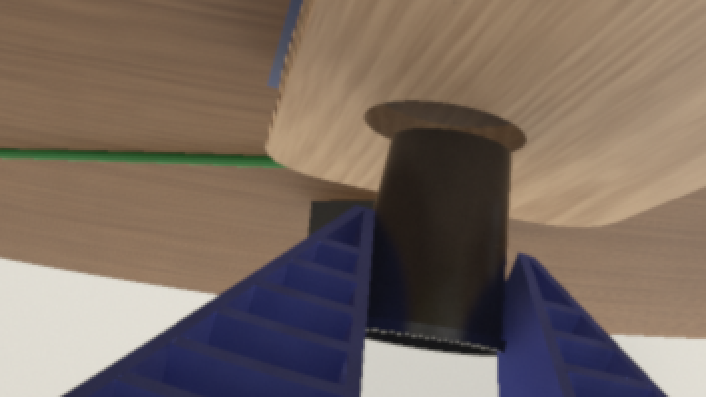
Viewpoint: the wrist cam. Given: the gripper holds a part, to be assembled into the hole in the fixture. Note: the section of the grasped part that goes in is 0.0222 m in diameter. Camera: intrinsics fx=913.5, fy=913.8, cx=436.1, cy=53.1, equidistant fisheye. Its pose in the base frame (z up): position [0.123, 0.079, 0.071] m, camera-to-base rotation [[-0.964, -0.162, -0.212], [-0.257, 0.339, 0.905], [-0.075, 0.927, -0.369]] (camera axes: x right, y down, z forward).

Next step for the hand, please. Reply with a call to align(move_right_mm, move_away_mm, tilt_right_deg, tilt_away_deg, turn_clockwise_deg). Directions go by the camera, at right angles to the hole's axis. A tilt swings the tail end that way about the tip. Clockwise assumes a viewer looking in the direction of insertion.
align(-1.7, -0.9, 0, 0, 0)
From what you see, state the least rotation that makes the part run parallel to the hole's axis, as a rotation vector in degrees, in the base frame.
[0, 0, 0]
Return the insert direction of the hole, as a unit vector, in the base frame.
[-0.08, 0.00, -1.00]
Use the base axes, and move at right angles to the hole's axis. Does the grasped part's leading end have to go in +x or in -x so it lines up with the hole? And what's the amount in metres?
0.0018 m +x
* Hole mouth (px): (444, 130)
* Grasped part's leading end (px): (451, 148)
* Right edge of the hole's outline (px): (525, 142)
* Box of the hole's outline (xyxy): [363, 100, 526, 156]
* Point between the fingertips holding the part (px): (436, 259)
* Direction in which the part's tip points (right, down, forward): [0.15, -0.91, 0.38]
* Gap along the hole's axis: 0.0029 m
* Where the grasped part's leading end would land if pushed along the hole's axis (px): (453, 133)
